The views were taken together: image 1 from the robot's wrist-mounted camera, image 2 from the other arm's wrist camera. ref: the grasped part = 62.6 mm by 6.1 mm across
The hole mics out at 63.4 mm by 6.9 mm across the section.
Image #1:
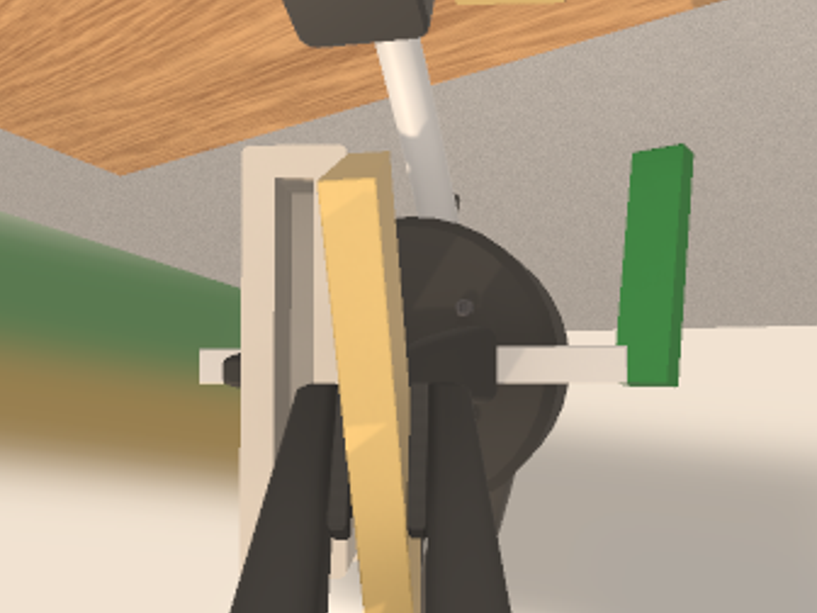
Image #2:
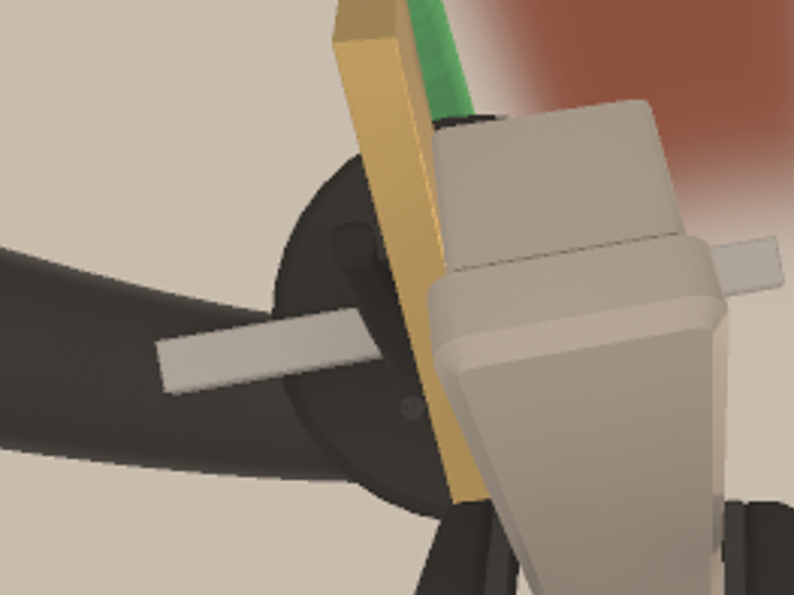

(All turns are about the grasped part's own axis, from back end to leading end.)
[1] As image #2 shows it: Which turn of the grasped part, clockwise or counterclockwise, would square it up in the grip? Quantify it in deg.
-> counterclockwise, 3°
